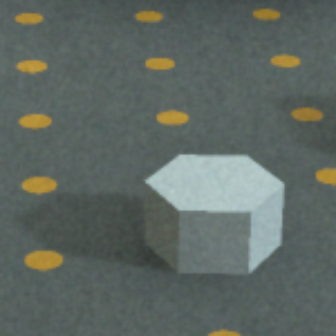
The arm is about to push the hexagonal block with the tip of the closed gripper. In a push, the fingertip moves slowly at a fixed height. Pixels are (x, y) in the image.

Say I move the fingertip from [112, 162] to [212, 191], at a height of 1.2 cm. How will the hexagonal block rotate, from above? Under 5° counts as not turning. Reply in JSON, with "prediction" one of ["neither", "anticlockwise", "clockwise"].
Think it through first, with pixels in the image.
In the image, it goes mostly right.
The center of mass is at [213, 213].
The push's line passes above the center of mass.
Pushing right, above the center of mass, turns it clockwise.
Answer: {"prediction": "clockwise"}
